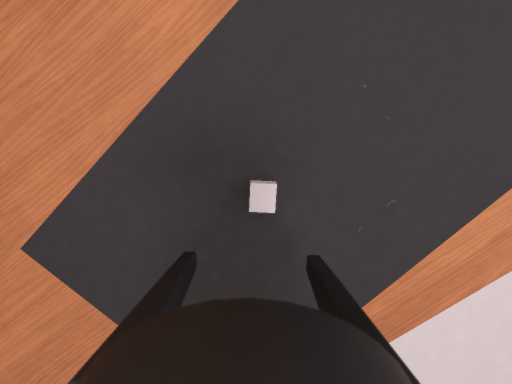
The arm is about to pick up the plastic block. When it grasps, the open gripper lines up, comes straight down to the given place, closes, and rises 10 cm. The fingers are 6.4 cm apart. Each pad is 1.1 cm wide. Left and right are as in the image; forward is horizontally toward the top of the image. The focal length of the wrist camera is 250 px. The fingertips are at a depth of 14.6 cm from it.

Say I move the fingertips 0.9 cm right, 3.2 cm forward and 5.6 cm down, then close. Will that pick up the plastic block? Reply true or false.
true

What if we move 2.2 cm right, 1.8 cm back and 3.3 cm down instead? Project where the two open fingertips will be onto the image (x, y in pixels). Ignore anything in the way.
(238, 261) and (327, 263)
